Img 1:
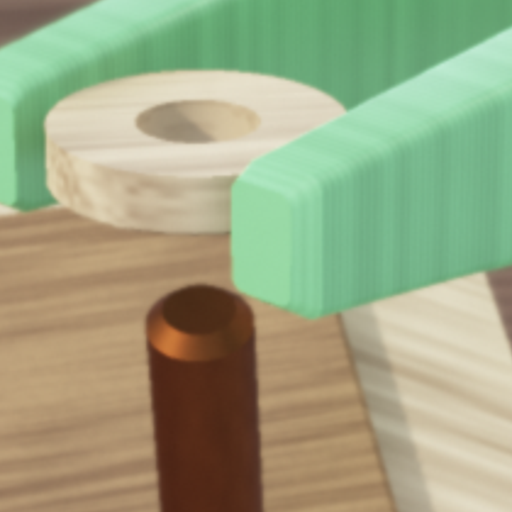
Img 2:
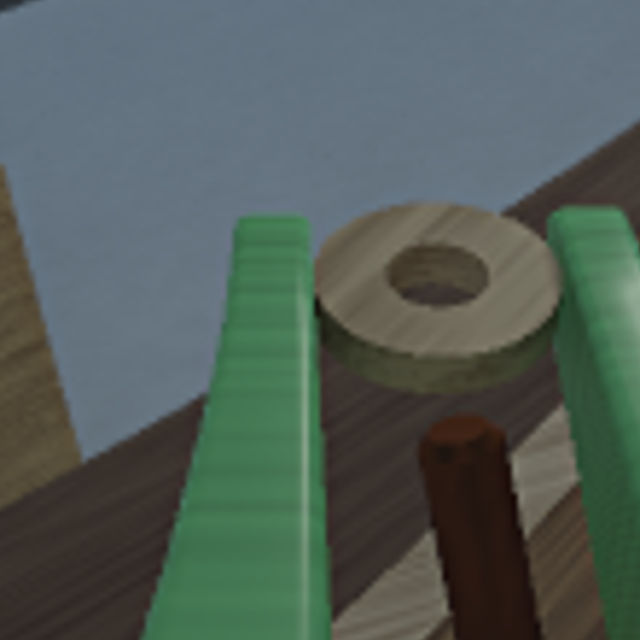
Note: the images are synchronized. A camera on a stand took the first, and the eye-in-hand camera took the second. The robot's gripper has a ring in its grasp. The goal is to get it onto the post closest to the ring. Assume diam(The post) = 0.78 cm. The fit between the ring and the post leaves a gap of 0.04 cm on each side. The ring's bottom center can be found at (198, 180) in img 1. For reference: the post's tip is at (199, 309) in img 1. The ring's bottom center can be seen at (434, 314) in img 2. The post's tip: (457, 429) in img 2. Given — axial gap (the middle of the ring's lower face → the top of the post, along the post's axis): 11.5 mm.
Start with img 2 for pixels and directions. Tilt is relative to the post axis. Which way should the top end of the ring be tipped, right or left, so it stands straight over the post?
It should be tipped left.
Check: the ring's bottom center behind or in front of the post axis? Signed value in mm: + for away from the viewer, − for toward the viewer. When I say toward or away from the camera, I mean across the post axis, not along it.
-0.7
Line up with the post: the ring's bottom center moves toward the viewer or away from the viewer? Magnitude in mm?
0.7 mm away
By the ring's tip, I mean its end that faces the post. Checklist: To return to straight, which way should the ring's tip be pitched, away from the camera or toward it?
The tip should be pitched 15.8° toward the camera.
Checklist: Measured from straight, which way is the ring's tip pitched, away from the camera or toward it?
The tip is pitched 15.8° away from the camera.
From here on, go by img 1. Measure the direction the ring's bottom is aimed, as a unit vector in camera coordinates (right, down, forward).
[-0.01, 0.91, 0.42]
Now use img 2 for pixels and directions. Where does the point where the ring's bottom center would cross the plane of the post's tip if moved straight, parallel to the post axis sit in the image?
(458, 432)
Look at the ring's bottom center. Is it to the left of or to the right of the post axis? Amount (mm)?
0.0 mm
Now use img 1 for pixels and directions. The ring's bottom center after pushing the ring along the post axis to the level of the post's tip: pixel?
(206, 304)
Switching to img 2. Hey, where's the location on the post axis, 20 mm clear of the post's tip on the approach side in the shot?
(415, 219)
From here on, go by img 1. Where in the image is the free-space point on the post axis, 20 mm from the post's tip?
(185, 88)
